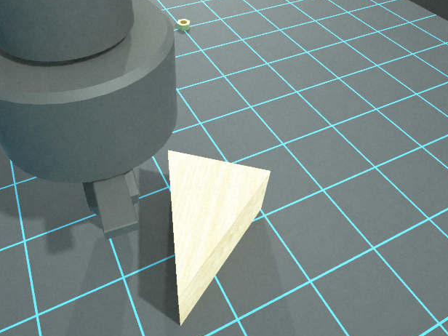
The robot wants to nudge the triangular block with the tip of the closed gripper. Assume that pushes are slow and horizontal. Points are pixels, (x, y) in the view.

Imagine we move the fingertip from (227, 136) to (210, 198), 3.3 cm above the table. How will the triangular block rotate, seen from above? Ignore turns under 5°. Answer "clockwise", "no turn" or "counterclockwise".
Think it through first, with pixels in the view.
In the view, it goes mostly down.
The center of mass is at (206, 217). Projected to the push's height, it's at (206, 205).
The push's line passes through the center of mass.
Pushing down, through the center of mass, slides it with almost no turn.
Answer: no turn
